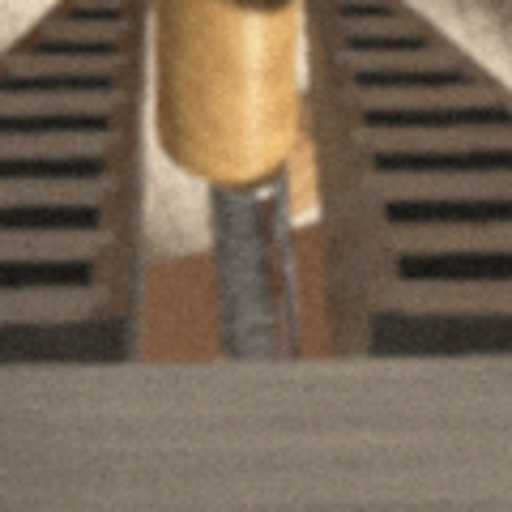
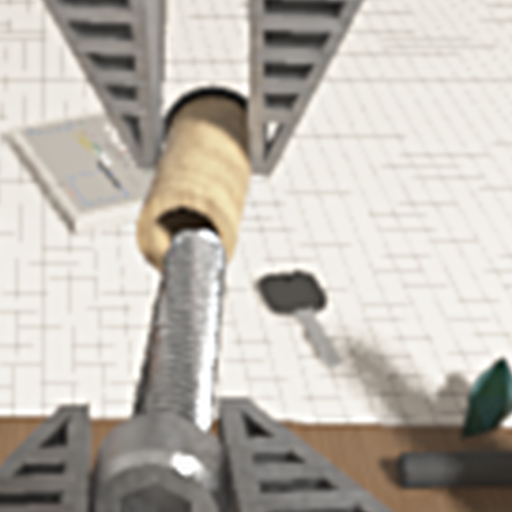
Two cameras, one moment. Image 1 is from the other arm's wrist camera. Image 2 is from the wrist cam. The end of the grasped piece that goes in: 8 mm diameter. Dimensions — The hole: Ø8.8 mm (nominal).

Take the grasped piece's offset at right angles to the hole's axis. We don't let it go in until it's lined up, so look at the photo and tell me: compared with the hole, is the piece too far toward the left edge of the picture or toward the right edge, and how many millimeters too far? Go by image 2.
Toward the right edge, 2.0 mm
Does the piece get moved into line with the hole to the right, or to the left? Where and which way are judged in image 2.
left
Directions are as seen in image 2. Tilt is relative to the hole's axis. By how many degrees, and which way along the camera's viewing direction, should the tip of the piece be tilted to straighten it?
3° toward the camera
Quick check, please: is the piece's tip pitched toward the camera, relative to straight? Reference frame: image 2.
No
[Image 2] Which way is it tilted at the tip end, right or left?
left
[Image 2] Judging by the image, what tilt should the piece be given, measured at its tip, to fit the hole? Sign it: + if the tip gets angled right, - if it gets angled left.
3°
